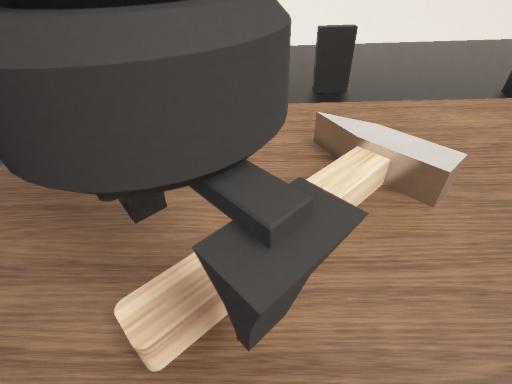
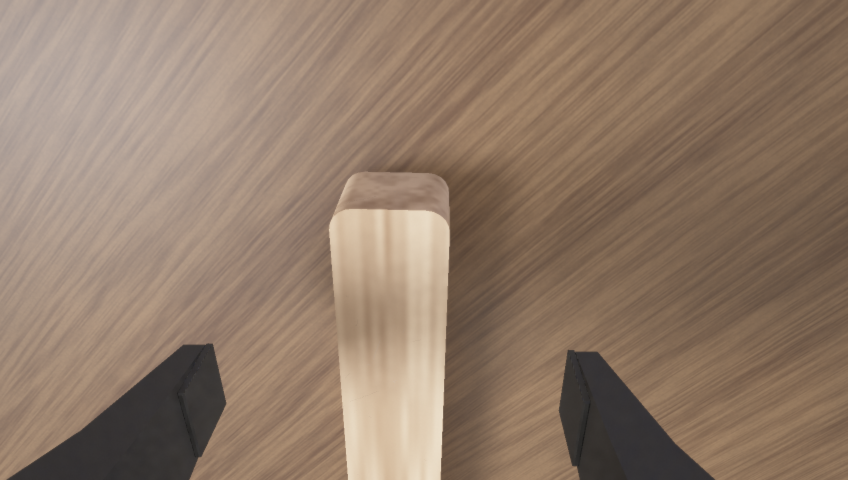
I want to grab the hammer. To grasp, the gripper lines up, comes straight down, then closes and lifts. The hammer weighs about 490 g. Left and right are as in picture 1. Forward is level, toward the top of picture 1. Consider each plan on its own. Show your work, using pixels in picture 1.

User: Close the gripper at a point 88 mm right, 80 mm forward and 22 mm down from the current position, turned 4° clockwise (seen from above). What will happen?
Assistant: Open fingertips: (314, 156) and (406, 205)
Their height above the table: 8 mm
Way in: clear.
The fingers overlap it by 11 mm from their tips.
Width at the pads: 24 mm
Once gripped, the pads press on it head-on.
Weight: about 490 g
Center of mass: (378, 161), 21 mm horizontally from the middle of where it's gripped
The pads can hold that.
Answer: It's held firmly, and lifts cleanly.

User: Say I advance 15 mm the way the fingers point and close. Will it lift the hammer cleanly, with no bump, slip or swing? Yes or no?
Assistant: Open fingertips: (159, 237) and (256, 341)
Their height above the table: 15 mm
Way in: clear.
The fingers overlap it by 5 mm from their tips.
Width at the pads: 23 mm
Once gripped, the pads press on it head-on.
Weight: about 490 g
Center of mass: (378, 161), 140 mm horizontally from the middle of where it's gripped
That's more twist than the pads can resist.
Answer: No

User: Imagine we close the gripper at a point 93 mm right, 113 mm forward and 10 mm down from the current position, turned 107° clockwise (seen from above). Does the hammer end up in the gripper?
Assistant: Open fingertips: (311, 150) and (389, 126)
Their height above the table: 20 mm
Way in: clear.
The fingers overlap it by 7 mm from their tips.
Width at the pads: 27 mm
Once gripped, the pads press on it about 10° from head-on.
Weight: about 490 g
Center of mass: (378, 161), 25 mm horizontally from the middle of where it's gripped
The pads can hold that.
Answer: Yes

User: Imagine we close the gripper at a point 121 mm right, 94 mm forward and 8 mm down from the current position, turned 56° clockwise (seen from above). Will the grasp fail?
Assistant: Open fingertips: (414, 178) and (396, 123)
Their height above the table: 22 mm
Way in: clear.
The fingers overlap it by 4 mm from their tips.
Width at the pads: 40 mm
Once gripped, the pads press on it about 5° from head-on.
Weight: about 490 g
Center of mass: (378, 161), 15 mm horizontally from the middle of where it's gripped
The pads can hold that.
Answer: No
